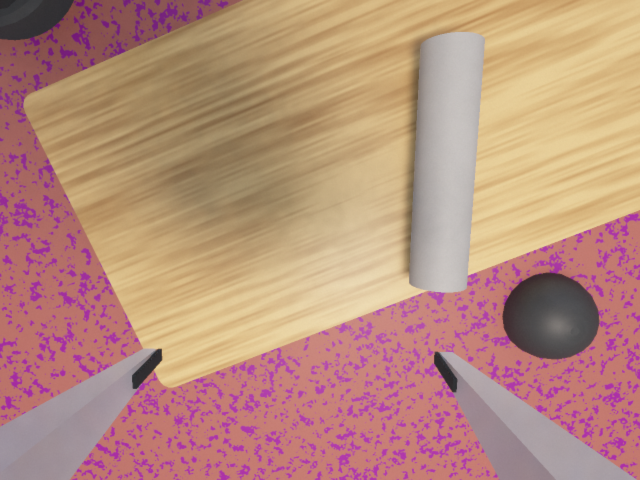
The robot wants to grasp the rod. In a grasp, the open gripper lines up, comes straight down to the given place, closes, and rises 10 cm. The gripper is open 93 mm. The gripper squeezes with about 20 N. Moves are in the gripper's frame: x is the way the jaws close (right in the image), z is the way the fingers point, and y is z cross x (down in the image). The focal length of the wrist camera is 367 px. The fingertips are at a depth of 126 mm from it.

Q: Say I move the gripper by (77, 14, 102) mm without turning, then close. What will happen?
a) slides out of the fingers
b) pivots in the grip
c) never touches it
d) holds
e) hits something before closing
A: c
